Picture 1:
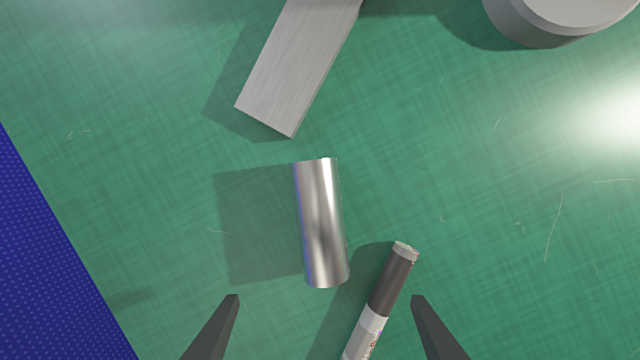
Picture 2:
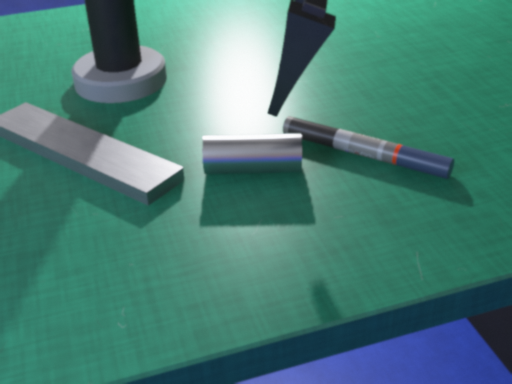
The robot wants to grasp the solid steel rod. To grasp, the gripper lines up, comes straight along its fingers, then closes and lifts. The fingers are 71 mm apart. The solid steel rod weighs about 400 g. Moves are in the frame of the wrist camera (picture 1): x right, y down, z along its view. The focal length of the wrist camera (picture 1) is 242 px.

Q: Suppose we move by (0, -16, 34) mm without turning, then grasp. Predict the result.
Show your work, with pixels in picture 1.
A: Open fingertips: (259, 240) and (387, 240)
Their height above the table: 34 mm
Way in: clear.
Between the pads: nothing. They close 3 mm short of it.
Answer: The fingers miss it, and close on air.

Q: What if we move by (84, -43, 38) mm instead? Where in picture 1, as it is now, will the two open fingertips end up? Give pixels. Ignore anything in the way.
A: (408, 191) and (534, 190)

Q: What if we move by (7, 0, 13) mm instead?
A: (262, 285) and (414, 285)
